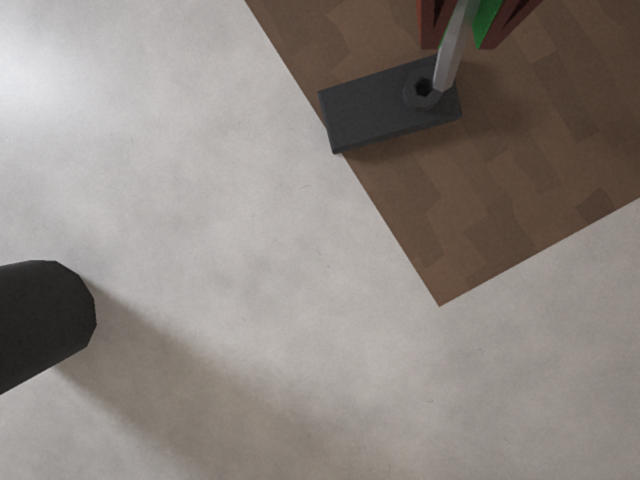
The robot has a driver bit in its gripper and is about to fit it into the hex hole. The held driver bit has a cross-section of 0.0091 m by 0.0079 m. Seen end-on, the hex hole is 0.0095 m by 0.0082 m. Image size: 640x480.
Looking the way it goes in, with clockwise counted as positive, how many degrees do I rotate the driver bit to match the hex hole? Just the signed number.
-15
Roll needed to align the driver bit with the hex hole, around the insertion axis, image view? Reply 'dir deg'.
ccw 15
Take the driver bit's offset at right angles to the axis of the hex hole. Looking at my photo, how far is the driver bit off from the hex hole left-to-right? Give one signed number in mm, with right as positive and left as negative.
+6 mm
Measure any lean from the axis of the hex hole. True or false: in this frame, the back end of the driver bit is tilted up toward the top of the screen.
True
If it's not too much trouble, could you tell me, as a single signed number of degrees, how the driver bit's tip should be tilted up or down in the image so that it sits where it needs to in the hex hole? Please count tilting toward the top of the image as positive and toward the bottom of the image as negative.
+6°
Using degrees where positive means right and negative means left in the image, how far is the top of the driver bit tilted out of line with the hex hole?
-6°
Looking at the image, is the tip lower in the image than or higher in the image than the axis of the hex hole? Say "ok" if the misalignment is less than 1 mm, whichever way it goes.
Lower
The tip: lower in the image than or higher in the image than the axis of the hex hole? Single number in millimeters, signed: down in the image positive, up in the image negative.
2
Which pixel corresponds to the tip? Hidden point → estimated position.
[442, 82]
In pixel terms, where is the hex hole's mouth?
[424, 86]
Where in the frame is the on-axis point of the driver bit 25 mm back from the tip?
[449, 55]
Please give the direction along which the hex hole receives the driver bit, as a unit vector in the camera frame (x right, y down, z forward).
[0.13, -0.15, 0.98]
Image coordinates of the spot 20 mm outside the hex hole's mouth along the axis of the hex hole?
[431, 73]
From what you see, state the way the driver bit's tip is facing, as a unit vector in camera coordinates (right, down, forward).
[0.24, -0.03, 0.97]
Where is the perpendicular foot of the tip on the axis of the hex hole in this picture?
[429, 77]
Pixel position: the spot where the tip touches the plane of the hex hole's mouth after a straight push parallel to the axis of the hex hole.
[436, 91]
